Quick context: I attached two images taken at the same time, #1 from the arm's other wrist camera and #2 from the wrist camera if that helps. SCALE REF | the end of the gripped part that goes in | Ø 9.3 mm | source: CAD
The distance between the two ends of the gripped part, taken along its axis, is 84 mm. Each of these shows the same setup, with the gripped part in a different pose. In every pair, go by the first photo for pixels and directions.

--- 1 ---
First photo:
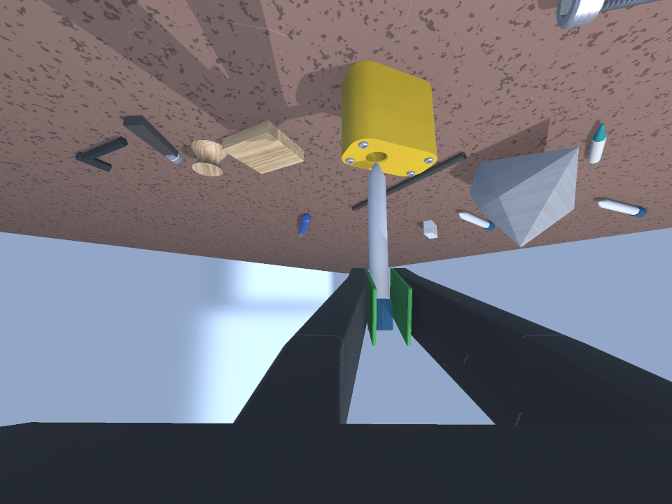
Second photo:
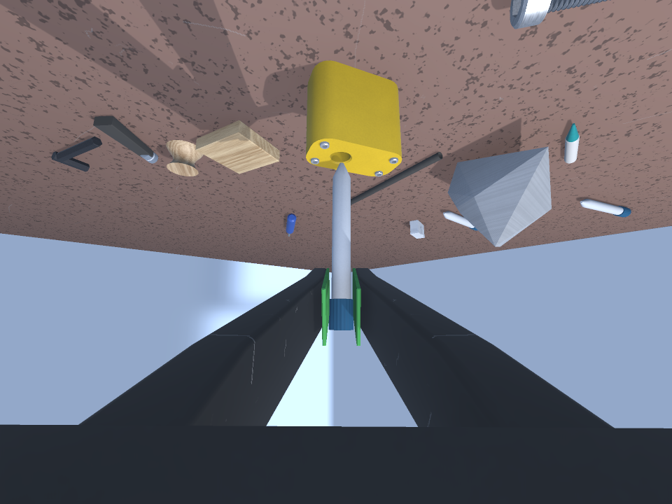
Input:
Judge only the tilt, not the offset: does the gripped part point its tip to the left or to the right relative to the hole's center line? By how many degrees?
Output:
0°

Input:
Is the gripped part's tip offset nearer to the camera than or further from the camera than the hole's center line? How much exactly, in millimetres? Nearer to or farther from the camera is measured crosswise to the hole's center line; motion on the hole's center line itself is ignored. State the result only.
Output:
Further, 5 mm

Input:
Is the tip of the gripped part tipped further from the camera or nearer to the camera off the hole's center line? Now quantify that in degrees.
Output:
Further, 1°

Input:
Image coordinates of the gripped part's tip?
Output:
(376, 163)

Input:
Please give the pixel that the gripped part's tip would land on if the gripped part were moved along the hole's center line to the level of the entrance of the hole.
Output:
(376, 163)

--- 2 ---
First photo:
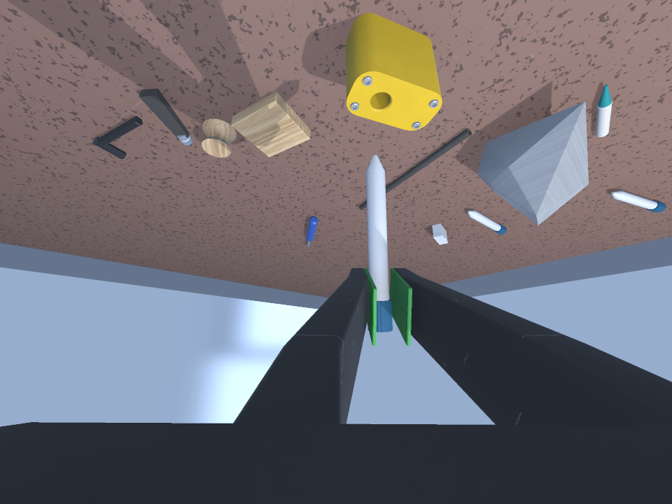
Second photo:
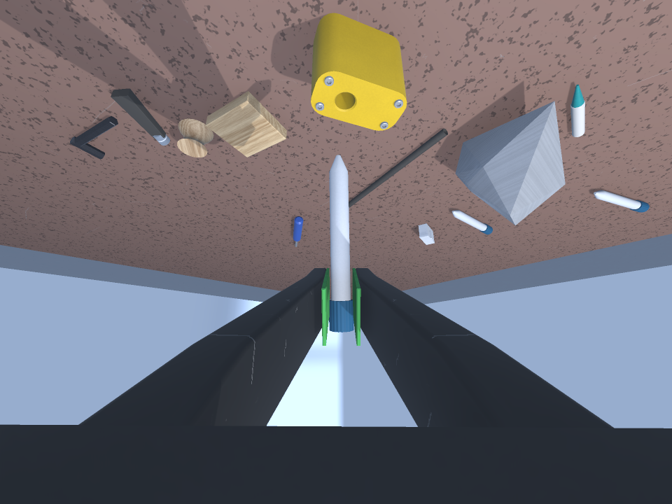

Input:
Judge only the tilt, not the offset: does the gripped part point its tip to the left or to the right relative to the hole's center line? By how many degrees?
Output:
Right, 2°

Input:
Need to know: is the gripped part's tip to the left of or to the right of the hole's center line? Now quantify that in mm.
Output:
Left, 5 mm

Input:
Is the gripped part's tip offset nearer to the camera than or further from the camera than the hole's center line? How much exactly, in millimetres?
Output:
Further, 5 mm

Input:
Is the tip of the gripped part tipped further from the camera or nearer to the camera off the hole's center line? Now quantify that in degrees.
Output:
Nearer, 16°

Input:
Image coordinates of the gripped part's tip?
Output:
(374, 156)

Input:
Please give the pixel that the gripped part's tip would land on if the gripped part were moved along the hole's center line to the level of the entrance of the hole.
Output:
(372, 111)
